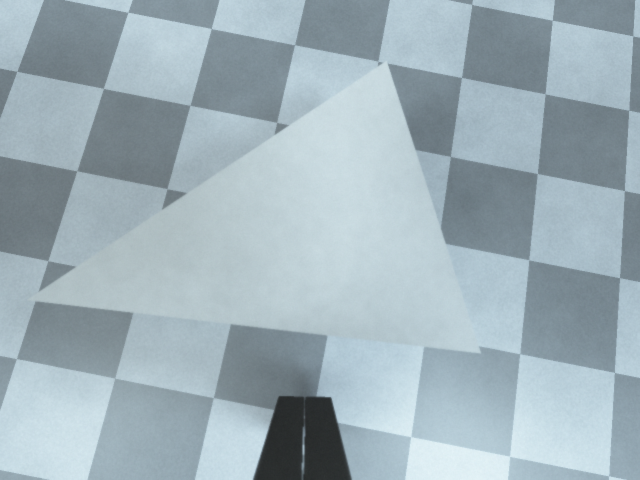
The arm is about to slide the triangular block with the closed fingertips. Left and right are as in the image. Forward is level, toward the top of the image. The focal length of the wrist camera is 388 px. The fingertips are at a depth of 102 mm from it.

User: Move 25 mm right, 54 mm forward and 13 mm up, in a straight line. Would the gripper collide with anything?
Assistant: Yes

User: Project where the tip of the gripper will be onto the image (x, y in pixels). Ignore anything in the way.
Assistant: (402, 213)

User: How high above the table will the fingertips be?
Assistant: 25 mm
